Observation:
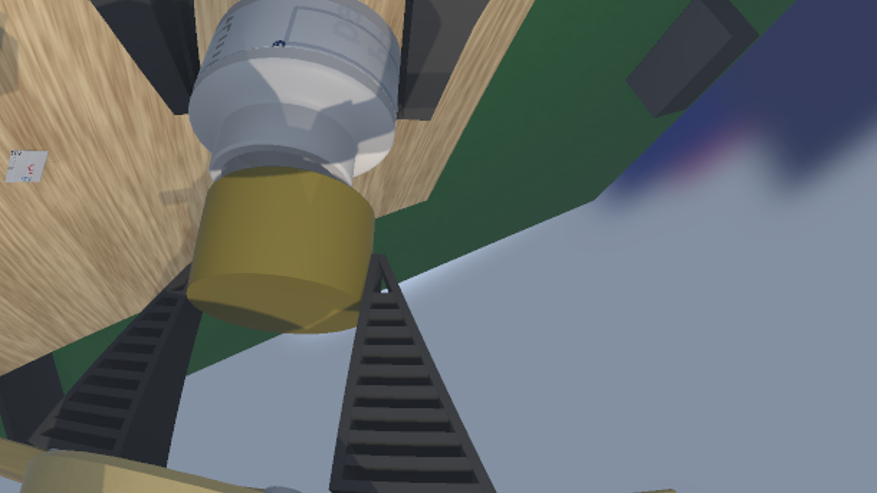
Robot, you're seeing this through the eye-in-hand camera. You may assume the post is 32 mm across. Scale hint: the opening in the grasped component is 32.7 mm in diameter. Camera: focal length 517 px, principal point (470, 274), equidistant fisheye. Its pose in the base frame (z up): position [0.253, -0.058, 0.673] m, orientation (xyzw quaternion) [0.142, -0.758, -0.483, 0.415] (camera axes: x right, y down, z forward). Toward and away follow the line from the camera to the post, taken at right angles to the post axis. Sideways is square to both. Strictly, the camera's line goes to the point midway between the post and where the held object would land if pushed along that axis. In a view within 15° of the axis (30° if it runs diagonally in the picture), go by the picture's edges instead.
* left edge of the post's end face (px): (211, 173)
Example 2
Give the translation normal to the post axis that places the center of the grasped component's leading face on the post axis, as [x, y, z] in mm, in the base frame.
[2.4, 1.7, -1.7]
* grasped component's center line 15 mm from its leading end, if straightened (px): (280, 281)
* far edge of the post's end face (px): (275, 213)
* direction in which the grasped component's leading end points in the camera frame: [-0.02, -0.93, 0.38]
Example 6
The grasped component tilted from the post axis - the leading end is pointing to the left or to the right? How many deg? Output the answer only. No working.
0 degrees
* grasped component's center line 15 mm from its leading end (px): (280, 280)
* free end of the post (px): (279, 183)
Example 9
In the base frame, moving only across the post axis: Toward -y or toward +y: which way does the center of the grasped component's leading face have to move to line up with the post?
+y
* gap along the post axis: 7 mm
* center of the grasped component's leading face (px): (289, 213)
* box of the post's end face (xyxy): [211, 144, 348, 215]
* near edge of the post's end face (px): (285, 146)
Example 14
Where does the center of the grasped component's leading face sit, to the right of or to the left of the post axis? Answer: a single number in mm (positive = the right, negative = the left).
3
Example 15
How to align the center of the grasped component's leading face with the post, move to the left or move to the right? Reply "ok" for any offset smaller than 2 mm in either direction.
left
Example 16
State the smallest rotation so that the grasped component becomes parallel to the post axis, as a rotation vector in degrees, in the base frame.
[-2, -1, 1]
